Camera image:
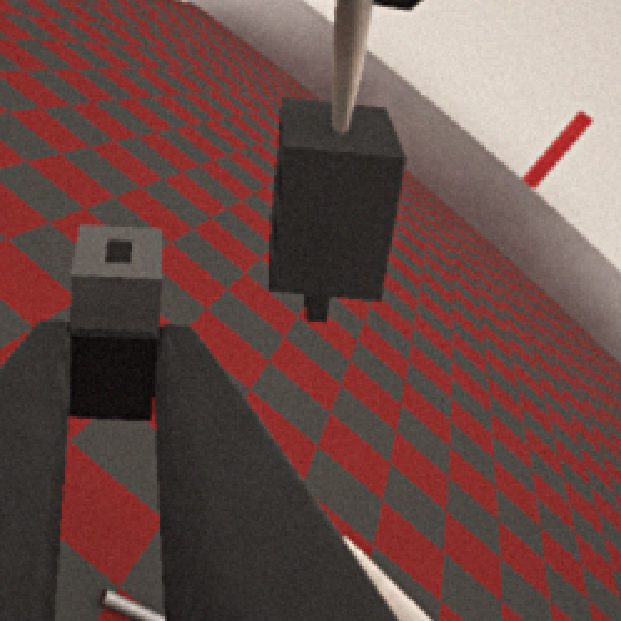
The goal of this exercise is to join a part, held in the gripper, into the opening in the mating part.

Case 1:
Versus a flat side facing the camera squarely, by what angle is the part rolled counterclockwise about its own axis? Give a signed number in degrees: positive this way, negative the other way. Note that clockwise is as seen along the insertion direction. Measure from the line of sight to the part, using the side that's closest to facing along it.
+6

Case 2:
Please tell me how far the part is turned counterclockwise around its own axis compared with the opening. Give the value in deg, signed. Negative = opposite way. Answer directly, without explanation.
-7

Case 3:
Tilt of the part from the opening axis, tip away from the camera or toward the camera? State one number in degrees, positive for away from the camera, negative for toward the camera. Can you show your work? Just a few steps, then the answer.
Tip at [315, 309]
30 mm back along its center line: [345, 73]
If it were straight, that would be at [355, 72]
The difference has a component of 1.8 px toward the camera
At about 2.39 px/mm, that's 1.8 / 2.39 = 0.8 mm
Its tail end leans asin(0.8 / 30) = 2° that way, so its tip points away from the camera
Answer: +2

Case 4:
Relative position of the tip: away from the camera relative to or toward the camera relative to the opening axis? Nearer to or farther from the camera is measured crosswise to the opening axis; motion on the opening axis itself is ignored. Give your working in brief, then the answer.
Tip at [315, 309], opening at [118, 250]
Gap along the axis ≈ 0.3 mm
Pushed straight in, it lands at [314, 311]
Its miss has a component of 39.4 px toward the camera
Scale that way ≈ 3.66 px/mm
Offset = 39.4 / 3.66 = 10.8 mm
Answer: toward
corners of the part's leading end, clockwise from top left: [303, 296], [324, 297], [326, 323], [305, 321]
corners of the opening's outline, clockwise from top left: [107, 238], [132, 240], [130, 262], [104, 261]
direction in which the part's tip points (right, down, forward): [-0.04, 0.82, 0.58]
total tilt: 3 degrees
